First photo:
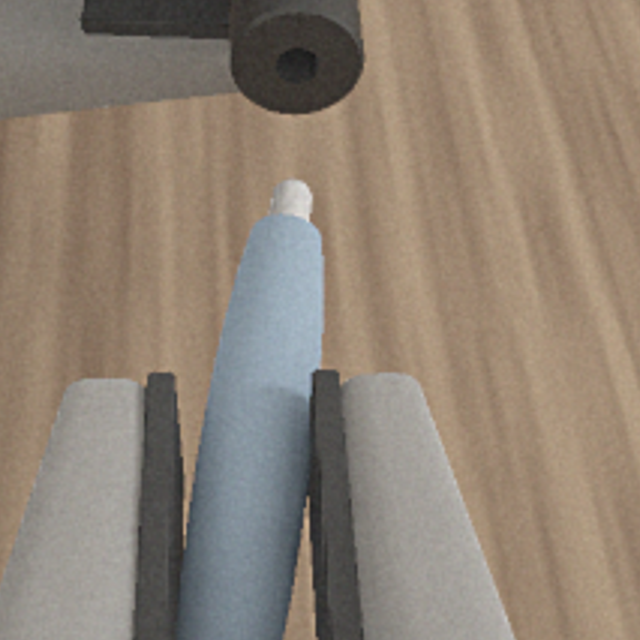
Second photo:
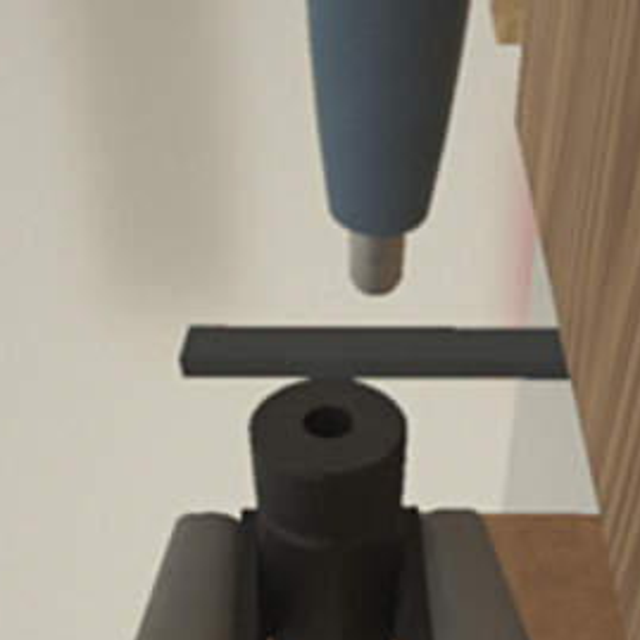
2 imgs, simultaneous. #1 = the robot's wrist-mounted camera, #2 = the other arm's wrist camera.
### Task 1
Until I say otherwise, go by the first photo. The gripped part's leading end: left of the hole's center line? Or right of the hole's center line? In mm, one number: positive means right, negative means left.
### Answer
-1

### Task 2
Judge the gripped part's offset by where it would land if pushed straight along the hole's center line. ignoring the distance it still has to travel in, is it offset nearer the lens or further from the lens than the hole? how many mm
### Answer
further from the lens, 3 mm

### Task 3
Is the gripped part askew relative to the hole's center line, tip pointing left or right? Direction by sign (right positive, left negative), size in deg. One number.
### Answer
8

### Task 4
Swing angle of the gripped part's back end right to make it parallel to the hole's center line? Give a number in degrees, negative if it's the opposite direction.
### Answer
8
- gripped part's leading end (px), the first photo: (292, 190)
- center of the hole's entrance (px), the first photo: (297, 66)
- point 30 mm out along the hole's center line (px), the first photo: (314, 334)
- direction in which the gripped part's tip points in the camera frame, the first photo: [0.10, -0.85, 0.51]
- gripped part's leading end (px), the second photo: (375, 282)
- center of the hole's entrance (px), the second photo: (328, 422)
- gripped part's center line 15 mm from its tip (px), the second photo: (386, 37)
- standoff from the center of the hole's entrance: 12 mm
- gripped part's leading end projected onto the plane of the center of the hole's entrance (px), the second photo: (371, 428)
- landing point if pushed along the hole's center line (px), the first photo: (287, 94)
